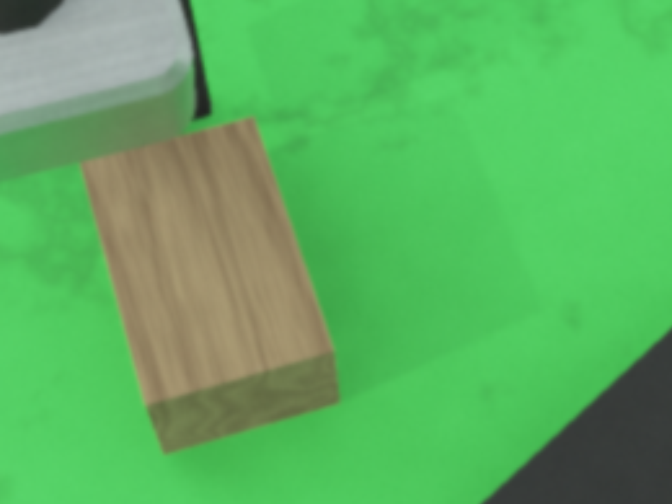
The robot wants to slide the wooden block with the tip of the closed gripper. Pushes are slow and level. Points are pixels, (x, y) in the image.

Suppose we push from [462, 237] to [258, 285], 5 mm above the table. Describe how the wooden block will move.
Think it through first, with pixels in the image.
In the image, it goes mostly left.
The center of mass is at [209, 282]. Projected to the push's height, it's at [213, 297].
The push's line passes through the center of mass.
Pushing left, through the center of mass, slides it with almost no turn.
Answer: It slides along with almost no turn.
